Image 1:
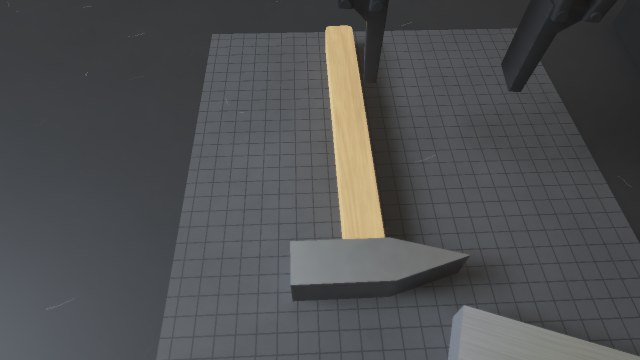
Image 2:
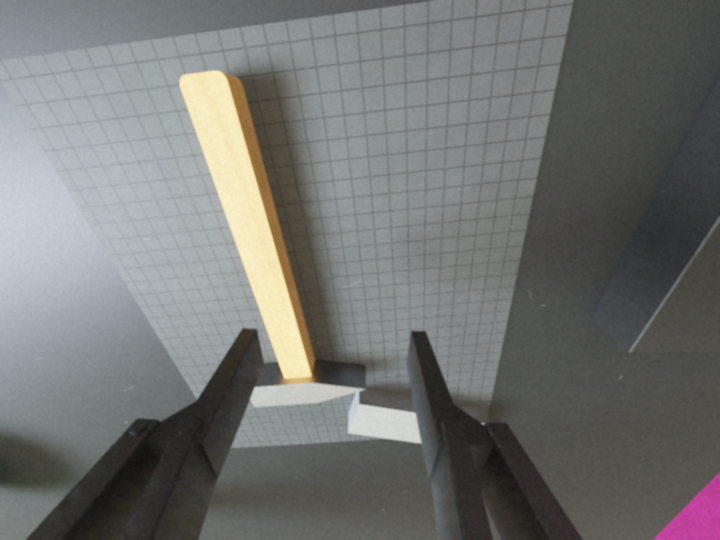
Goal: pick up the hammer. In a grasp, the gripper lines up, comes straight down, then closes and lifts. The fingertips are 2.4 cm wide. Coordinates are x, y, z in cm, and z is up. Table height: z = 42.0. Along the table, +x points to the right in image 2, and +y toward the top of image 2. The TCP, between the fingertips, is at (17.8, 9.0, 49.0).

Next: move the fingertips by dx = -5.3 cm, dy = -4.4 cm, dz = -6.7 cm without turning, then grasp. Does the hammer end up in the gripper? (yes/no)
yes

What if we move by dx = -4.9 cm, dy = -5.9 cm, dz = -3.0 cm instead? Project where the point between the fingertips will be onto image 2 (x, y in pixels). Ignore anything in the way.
(272, 378)

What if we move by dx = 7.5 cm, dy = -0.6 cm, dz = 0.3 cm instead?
(486, 360)
